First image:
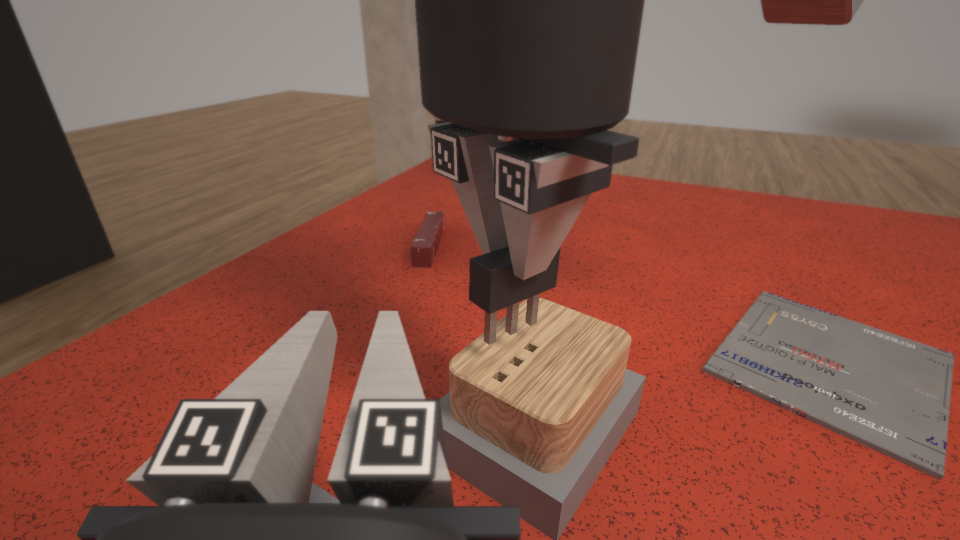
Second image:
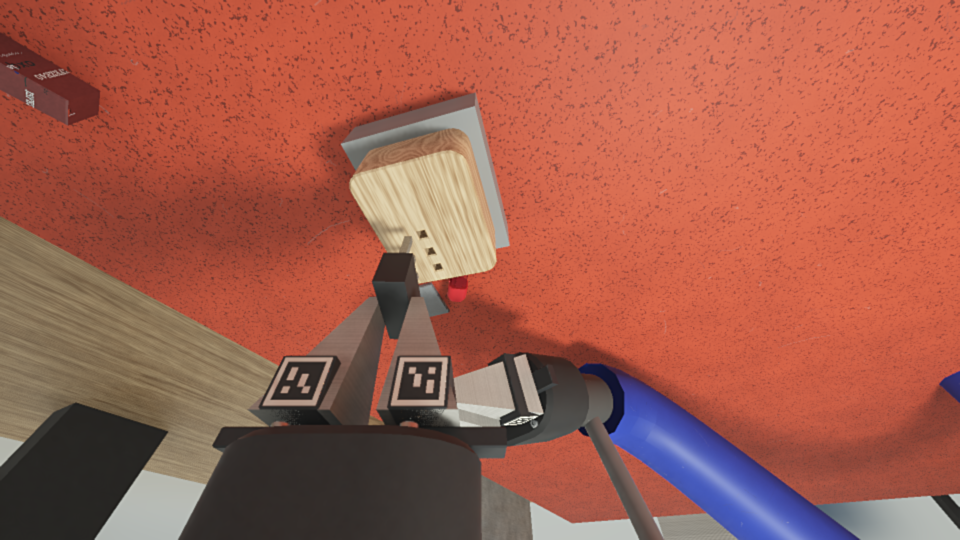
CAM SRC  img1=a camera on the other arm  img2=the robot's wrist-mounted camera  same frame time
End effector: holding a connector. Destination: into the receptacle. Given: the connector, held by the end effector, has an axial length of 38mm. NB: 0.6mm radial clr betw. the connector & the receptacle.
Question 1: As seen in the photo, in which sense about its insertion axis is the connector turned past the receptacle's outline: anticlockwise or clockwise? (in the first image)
clockwise

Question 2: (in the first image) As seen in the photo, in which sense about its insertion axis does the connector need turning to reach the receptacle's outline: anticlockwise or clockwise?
anticlockwise

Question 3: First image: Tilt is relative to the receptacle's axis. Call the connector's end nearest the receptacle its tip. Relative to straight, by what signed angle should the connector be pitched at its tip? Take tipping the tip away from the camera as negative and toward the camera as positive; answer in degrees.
-1.8°

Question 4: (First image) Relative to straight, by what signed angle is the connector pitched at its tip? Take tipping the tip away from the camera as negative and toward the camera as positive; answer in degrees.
+1.8°

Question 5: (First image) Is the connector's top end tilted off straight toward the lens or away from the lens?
Away from the lens, 1.8 degrees.

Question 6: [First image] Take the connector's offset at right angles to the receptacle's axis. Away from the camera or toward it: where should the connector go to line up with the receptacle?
Toward it

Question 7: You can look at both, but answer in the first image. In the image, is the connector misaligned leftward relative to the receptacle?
Yes

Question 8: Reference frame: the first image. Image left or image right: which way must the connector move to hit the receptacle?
Image right

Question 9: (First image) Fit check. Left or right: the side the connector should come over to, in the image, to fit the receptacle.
Right
